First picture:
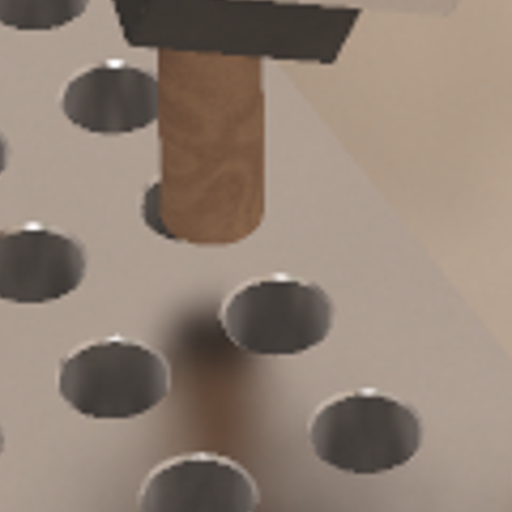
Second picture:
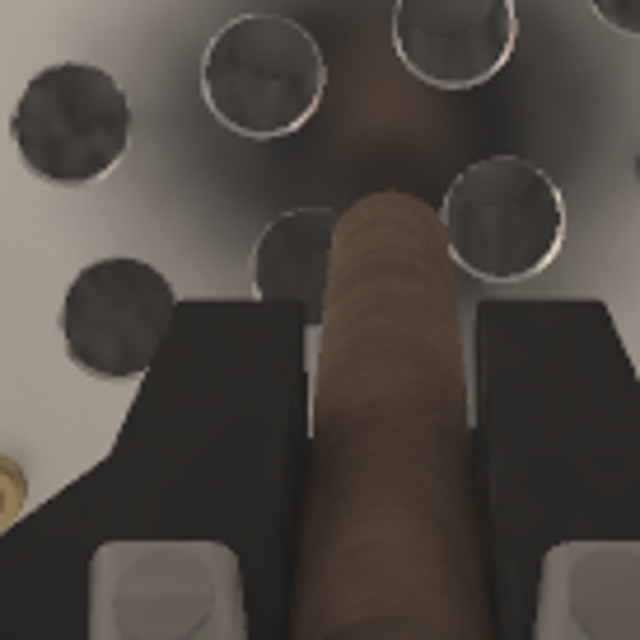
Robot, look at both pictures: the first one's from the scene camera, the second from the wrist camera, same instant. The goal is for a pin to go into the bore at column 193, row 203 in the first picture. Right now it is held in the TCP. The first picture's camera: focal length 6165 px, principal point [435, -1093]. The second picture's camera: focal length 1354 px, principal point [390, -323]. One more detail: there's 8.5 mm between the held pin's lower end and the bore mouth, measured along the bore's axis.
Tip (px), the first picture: [212, 210]
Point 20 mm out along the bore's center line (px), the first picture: [191, 54]
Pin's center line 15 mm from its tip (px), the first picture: [210, 96]
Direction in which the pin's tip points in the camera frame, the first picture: [-0.01, 0.86, 0.51]
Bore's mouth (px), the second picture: [503, 220]
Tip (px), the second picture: [390, 252]
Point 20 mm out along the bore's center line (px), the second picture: [524, 316]
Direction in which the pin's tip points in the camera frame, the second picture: [0.00, 0.02, 1.00]
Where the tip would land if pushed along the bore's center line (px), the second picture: [390, 216]
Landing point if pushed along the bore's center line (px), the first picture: [213, 272]
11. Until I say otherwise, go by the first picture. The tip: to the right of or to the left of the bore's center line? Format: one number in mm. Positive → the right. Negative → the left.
+1.9
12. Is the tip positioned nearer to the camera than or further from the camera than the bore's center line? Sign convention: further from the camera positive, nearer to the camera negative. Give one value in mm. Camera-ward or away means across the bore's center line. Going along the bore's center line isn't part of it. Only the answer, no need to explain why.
-10.3
